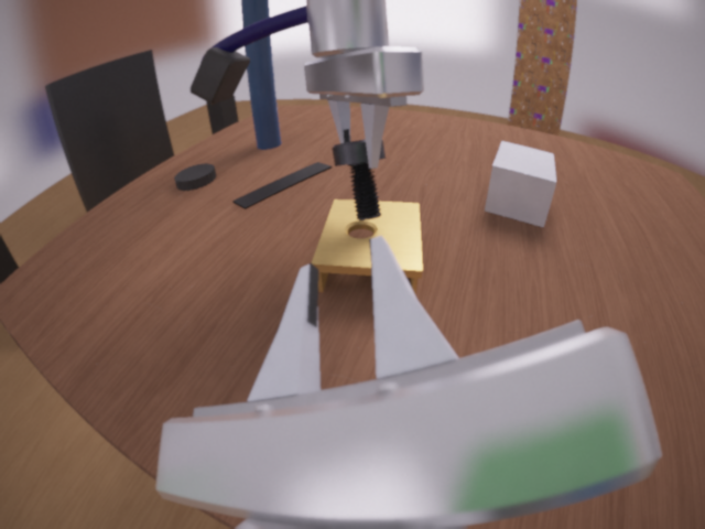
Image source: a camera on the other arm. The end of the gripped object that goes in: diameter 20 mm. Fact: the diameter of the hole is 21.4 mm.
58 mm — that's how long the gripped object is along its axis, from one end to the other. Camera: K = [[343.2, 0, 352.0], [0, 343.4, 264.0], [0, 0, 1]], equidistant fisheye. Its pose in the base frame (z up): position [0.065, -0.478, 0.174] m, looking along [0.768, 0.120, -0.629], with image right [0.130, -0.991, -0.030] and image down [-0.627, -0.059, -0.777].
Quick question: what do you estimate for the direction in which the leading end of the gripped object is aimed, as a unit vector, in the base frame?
[-0.33, -0.18, -0.93]

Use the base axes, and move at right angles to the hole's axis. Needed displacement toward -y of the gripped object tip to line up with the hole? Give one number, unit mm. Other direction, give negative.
-6.1

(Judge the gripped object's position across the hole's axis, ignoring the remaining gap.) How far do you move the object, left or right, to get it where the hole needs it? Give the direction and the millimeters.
6.2 mm left

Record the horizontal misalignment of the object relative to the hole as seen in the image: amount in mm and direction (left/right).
6.2 mm right

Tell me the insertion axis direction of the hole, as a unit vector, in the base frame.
[0.00, 0.00, -1.00]

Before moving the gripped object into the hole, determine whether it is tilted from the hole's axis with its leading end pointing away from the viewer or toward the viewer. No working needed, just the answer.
Toward

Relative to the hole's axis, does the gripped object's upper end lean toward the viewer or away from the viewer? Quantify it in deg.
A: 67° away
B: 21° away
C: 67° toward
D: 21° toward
B

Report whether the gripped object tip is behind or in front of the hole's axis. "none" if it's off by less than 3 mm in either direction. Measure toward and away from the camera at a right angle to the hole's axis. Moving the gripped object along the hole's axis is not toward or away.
none

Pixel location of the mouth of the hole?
[361, 229]

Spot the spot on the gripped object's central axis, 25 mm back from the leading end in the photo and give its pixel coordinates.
[364, 184]

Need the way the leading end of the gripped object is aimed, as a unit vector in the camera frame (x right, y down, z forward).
[0.16, 0.94, 0.31]

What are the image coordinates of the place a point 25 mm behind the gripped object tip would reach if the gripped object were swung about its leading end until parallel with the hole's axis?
[368, 187]

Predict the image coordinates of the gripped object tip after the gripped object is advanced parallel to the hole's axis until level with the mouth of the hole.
[369, 228]
